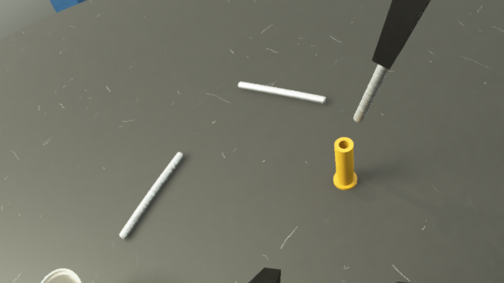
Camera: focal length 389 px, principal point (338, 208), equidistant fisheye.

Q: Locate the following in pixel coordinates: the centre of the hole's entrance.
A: (343, 144)
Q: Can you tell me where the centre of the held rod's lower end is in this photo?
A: (357, 119)
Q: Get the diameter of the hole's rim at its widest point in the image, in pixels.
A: 11
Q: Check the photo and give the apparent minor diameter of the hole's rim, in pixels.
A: 8
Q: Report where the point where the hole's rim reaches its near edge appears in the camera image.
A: (343, 148)
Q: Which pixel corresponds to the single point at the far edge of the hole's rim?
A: (343, 140)
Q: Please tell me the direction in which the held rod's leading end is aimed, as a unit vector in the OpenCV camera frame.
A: [-0.23, 0.38, 0.89]
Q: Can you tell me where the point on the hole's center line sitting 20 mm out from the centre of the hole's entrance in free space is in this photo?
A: (342, 118)
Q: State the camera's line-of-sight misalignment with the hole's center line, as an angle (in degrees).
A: 38
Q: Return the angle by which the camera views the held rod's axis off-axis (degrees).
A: 40
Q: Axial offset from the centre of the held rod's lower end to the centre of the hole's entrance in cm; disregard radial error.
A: 1.08 cm
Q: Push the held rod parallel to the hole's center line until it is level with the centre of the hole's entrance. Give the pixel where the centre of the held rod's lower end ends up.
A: (357, 133)
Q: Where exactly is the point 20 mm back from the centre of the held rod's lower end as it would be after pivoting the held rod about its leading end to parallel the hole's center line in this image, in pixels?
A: (358, 90)
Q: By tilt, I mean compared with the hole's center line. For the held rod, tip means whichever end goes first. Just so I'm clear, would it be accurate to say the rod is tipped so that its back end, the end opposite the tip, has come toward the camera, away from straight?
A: Yes
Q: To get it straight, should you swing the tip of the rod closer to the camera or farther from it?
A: closer
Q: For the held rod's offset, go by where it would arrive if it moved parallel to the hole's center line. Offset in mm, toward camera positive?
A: -7.5 mm
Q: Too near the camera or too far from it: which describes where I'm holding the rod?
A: Too far from it.
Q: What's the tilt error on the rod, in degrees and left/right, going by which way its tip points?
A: 16° left
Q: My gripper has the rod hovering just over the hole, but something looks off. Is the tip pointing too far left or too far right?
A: Too far left.
